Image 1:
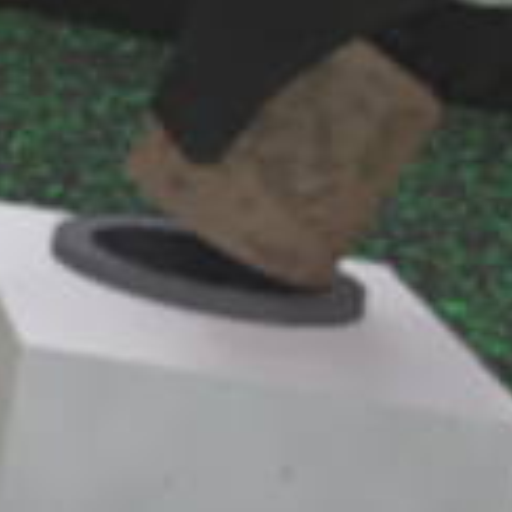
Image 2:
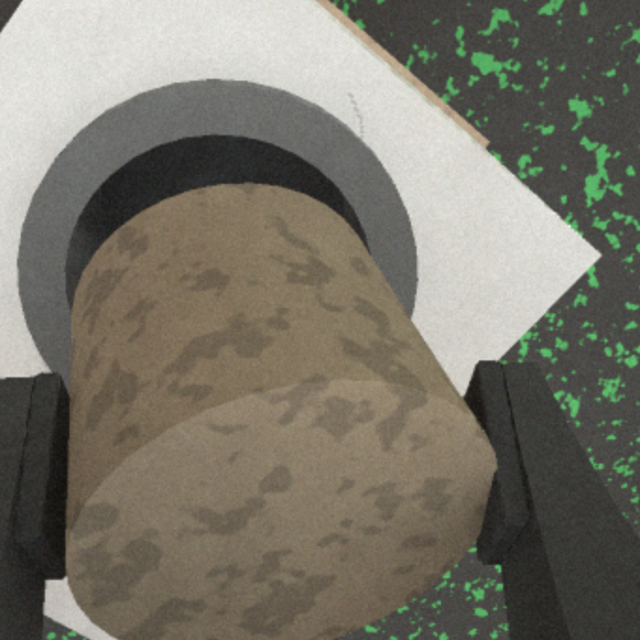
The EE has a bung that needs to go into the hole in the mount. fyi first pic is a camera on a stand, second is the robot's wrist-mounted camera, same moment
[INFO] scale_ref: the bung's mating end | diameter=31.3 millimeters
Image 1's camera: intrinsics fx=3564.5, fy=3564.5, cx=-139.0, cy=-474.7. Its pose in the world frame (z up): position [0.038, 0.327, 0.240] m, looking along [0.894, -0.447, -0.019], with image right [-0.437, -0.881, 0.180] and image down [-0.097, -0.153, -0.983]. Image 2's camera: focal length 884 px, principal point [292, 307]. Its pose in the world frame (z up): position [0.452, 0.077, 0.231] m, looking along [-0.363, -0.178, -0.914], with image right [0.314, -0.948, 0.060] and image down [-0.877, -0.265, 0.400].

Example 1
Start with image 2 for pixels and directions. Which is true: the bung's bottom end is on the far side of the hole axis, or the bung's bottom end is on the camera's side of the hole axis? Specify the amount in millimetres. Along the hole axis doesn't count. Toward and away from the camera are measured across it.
far side, 0.8 mm
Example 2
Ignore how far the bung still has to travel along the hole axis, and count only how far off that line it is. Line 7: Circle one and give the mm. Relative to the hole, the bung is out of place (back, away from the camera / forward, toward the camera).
Back, away from the camera, 0.8 mm
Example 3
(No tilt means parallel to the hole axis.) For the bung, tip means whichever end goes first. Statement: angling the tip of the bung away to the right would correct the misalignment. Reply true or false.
true
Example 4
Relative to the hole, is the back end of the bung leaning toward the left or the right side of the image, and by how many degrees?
Toward the right side, 11.2 degrees
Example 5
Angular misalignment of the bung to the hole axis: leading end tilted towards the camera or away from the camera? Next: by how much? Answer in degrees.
towards, 16.0 degrees
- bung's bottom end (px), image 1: [225, 222]
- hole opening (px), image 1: [210, 259]
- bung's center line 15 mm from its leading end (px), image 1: [283, 122]
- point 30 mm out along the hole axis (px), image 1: [252, 30]
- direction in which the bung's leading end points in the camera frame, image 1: [-0.49, 0.87, 0.09]
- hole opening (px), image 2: [220, 286]
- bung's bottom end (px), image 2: [227, 313]
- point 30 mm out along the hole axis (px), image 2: [214, 444]
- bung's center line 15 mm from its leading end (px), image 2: [259, 425]
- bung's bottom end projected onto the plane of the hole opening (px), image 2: [227, 293]
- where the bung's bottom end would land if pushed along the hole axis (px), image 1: [218, 260]
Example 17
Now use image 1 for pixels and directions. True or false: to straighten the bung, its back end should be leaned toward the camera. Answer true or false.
false
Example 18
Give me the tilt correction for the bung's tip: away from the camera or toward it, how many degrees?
Toward the camera, 1.7°
